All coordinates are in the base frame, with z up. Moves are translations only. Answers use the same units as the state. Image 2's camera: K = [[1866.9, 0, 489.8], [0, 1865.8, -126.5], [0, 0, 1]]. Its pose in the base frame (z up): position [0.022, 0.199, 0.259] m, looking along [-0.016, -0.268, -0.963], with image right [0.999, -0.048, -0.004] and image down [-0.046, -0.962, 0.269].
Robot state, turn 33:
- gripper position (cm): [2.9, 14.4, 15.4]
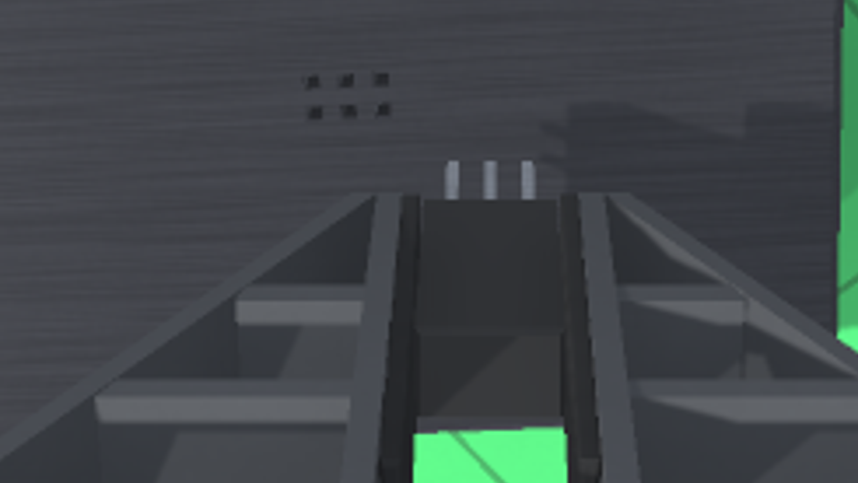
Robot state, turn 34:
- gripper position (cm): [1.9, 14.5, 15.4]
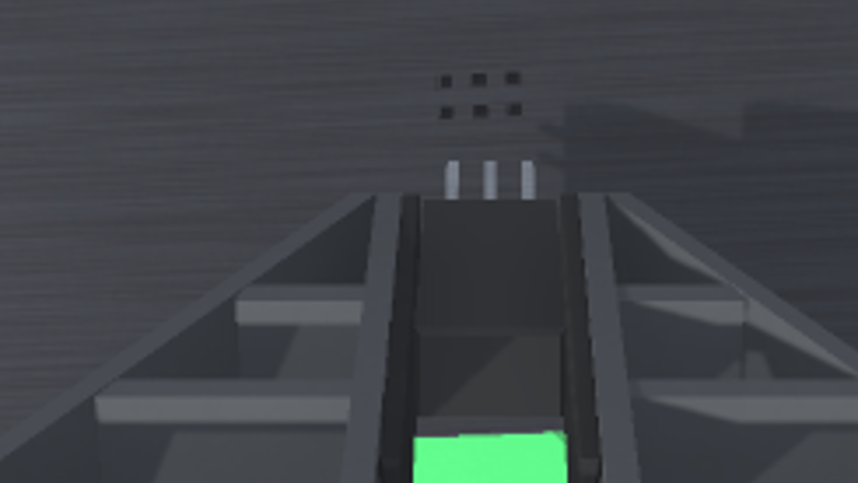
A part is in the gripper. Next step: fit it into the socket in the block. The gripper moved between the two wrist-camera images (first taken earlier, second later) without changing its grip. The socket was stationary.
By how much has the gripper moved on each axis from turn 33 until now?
[-1.0, 0.1, 0.0]

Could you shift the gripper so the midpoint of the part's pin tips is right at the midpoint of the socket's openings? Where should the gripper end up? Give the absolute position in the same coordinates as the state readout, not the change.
[1.8, 14.7, 14.4]
